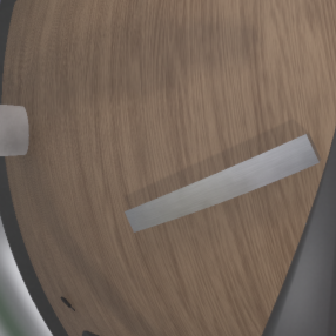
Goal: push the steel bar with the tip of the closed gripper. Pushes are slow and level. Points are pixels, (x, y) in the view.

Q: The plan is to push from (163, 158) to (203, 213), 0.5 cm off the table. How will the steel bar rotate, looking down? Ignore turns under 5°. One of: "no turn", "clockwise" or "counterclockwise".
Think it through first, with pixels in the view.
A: In the view, it goes mostly down.
The center of mass is at (203, 193).
The push's line passes left of the center of mass.
Pushing down, left of the center of mass, turns it counterclockwise.
Answer: counterclockwise
